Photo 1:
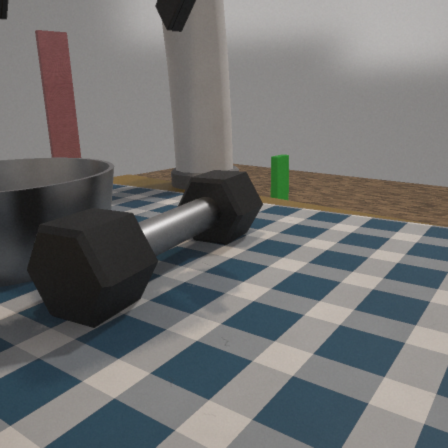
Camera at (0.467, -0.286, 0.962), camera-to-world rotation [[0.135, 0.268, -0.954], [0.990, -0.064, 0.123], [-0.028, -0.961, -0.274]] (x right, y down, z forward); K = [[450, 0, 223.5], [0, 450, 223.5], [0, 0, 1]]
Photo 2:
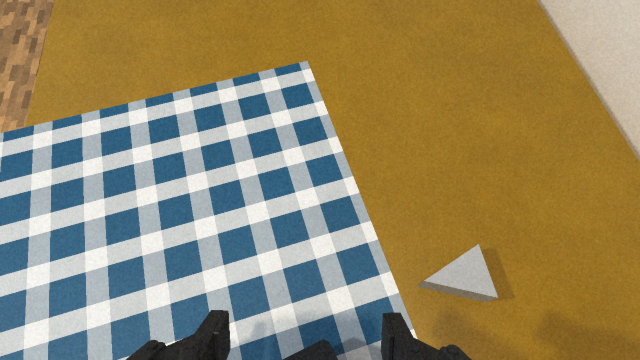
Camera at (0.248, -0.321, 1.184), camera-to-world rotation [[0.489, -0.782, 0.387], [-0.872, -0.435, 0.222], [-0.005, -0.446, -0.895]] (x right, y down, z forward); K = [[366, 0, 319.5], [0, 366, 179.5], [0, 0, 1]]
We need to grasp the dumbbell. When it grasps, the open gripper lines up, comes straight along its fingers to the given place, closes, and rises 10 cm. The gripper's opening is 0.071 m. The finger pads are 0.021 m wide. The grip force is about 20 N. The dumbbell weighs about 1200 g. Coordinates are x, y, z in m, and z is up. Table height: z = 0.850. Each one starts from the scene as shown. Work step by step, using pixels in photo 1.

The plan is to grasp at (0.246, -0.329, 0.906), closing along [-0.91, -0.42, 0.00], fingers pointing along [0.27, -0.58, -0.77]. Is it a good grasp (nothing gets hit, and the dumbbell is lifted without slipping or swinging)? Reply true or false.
Open fingertips: (60, 204) and (102, 234)
Their height above the table: 0.056 m
Way in: clear.
The fingers overlap it by 0.002 m from their tips.
They meet a corner or a slope.
That's too steep for friction to hold.
Answer: false

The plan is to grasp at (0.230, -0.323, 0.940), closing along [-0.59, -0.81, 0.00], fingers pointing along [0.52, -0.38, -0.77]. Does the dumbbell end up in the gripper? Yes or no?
Open fingertips: (39, 142) and (143, 146)
Their height above the table: 0.090 m
Way in: clear.
Between the pads: nothing. They close 0.041 m short of it.
Answer: No
